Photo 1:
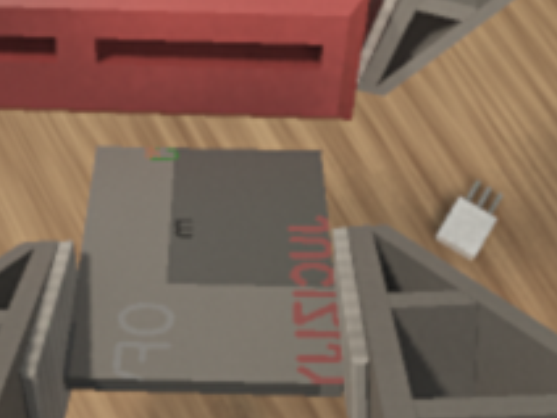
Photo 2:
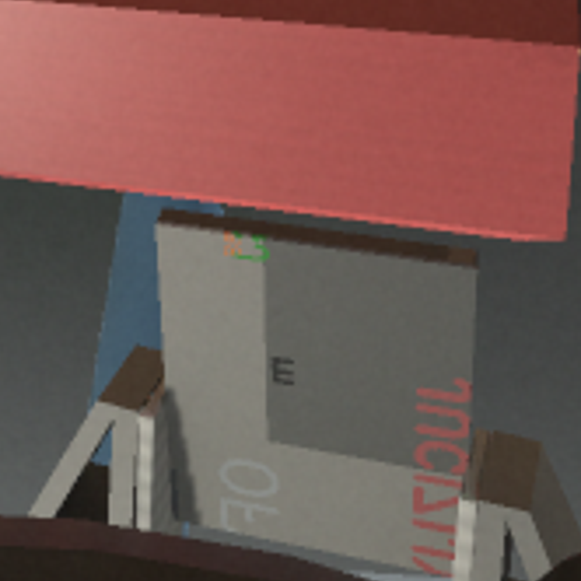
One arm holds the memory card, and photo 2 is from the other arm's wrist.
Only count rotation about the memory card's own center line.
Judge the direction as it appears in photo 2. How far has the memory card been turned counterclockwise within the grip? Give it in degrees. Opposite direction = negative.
5
